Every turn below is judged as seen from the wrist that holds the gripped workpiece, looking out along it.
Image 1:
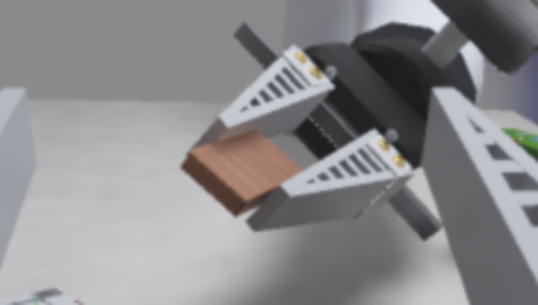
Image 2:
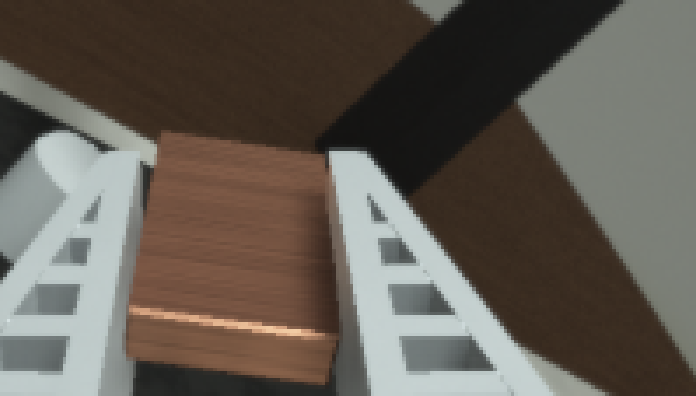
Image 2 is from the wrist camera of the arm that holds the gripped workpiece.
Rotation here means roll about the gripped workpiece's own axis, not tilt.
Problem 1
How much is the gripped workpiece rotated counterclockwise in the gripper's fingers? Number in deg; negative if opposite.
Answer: -9
